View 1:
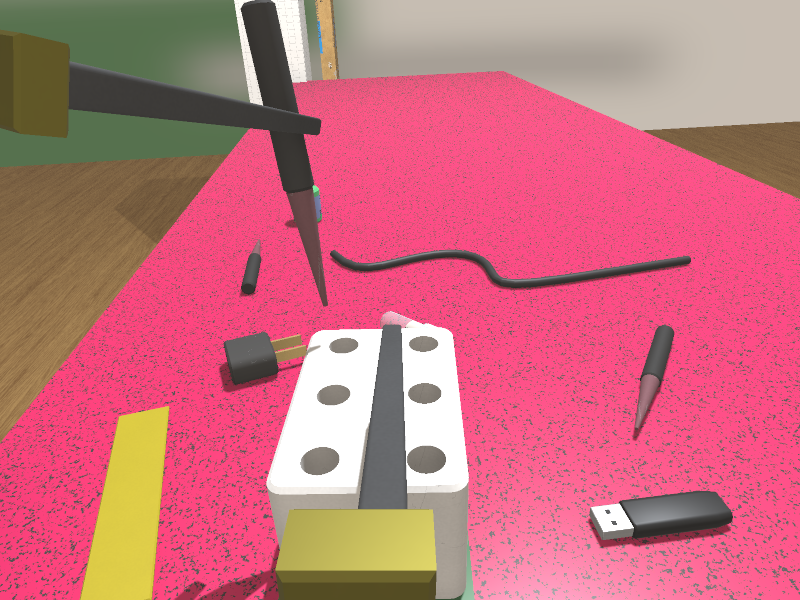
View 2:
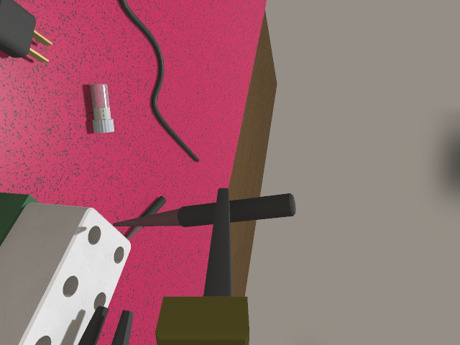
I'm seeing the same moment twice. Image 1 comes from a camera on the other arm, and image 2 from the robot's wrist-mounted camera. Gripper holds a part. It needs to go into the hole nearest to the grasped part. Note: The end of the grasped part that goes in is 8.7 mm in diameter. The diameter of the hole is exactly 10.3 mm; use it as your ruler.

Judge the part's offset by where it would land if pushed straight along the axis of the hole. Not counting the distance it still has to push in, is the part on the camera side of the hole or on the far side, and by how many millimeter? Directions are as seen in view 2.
On the camera side, 3.4 mm.
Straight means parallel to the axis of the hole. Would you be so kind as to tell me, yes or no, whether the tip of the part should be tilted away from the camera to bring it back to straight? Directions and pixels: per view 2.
No
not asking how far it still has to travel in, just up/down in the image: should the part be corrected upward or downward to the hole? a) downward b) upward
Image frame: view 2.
a
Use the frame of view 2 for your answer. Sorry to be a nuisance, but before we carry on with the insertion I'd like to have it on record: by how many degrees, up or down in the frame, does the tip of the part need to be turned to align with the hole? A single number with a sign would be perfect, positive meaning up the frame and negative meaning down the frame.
+10°
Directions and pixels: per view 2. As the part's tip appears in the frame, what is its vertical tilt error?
Tip tilted down
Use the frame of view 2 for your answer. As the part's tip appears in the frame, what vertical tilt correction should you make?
Tip tilted up
